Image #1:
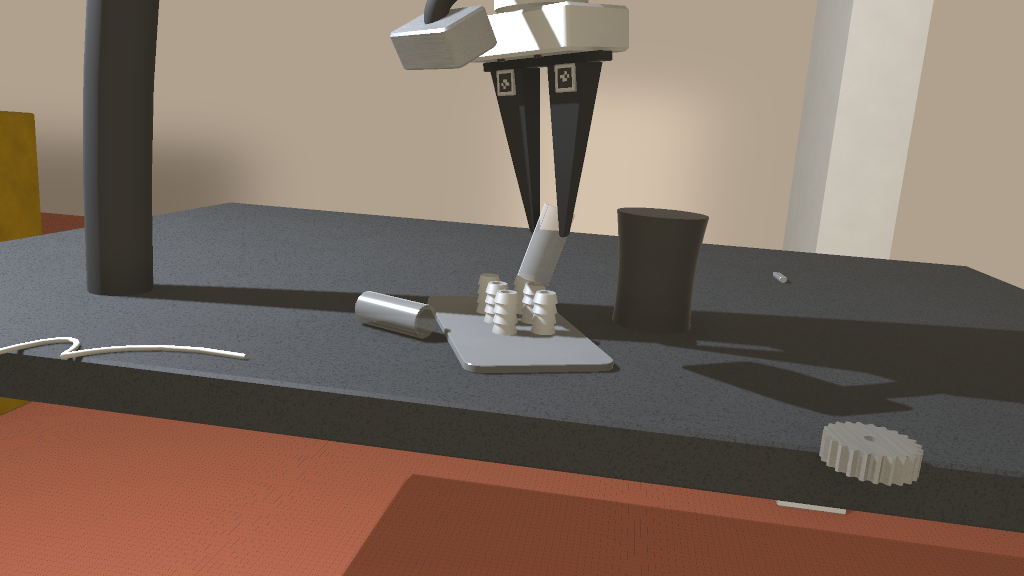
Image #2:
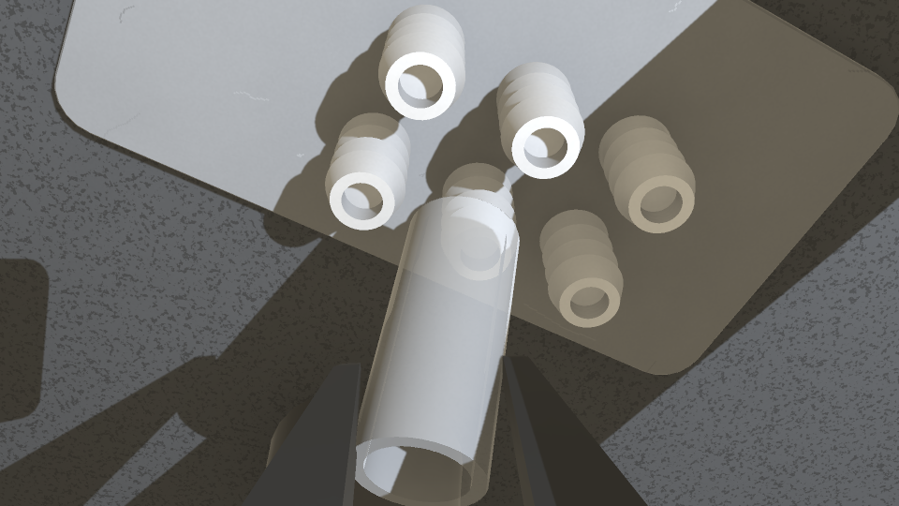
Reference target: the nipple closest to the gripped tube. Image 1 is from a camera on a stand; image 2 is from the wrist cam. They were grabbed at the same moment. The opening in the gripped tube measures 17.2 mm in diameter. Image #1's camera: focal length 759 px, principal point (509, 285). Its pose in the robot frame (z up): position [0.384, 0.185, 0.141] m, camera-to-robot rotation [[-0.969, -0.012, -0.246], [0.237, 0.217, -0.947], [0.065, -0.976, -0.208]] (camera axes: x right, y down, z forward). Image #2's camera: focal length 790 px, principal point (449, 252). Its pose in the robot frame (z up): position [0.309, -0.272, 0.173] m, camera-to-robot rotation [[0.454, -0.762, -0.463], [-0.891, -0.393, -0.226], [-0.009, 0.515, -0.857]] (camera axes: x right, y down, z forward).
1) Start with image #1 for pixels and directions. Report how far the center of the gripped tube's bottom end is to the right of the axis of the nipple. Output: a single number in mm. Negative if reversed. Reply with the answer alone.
-2

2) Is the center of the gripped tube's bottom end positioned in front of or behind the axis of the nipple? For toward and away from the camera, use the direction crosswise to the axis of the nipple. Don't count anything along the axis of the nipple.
in front

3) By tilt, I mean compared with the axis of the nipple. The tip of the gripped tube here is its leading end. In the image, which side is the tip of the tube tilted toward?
Left

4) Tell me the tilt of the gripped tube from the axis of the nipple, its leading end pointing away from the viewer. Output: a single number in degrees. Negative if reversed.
-5

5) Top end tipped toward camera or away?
away

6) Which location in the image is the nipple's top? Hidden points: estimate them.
(535, 283)

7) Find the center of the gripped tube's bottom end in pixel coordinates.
(532, 280)

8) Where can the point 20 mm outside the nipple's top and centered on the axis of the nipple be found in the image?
(537, 255)

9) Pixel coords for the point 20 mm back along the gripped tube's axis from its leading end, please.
(542, 253)

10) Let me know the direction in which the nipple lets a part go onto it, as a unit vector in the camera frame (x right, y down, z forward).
[-0.07, 0.98, 0.21]

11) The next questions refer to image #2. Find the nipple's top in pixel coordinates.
(480, 254)

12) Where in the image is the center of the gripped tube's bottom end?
(464, 236)

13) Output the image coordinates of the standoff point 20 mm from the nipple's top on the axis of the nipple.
(482, 309)

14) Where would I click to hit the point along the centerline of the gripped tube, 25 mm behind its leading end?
(444, 334)

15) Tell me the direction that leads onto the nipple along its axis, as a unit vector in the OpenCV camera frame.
[0.01, -0.51, 0.86]

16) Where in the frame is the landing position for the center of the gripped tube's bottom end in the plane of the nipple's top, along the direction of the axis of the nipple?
(464, 228)

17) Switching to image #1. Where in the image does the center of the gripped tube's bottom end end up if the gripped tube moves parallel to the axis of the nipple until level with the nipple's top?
(532, 285)

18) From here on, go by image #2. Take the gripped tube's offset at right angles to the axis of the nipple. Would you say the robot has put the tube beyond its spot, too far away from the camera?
No

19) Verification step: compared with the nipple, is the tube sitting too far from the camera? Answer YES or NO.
NO

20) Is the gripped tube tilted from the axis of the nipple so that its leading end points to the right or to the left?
right

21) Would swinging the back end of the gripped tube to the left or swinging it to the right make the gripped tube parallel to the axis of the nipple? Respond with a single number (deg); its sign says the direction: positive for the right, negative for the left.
9
